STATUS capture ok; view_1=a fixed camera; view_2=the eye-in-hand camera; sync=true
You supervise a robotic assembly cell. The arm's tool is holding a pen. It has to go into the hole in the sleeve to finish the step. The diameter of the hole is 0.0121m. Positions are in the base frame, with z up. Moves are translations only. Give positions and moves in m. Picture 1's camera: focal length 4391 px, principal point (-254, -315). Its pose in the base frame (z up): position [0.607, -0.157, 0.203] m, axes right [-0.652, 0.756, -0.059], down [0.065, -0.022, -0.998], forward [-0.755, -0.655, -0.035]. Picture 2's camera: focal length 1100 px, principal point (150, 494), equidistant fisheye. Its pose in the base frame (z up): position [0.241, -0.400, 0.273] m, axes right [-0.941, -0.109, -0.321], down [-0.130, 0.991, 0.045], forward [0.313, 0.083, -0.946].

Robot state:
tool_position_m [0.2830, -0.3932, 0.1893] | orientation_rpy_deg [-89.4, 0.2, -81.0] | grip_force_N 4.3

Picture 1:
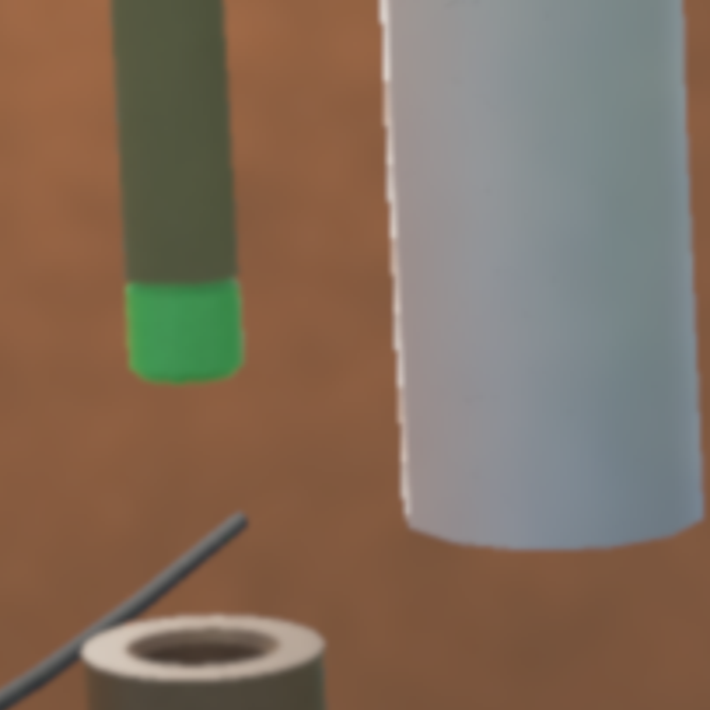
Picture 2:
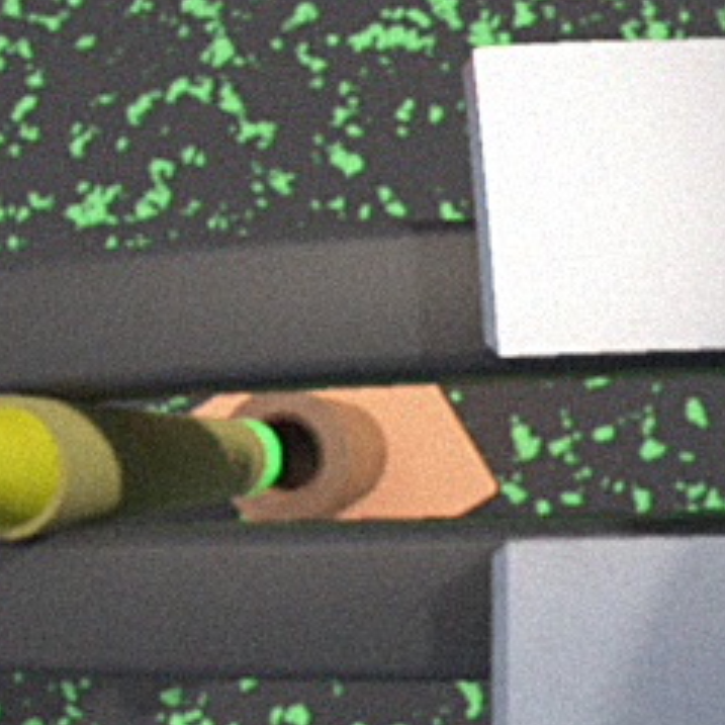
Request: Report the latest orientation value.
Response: [-89.4, 0.2, -81.0]

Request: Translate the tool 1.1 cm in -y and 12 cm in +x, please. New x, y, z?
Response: [0.4030, -0.4042, 0.1893]
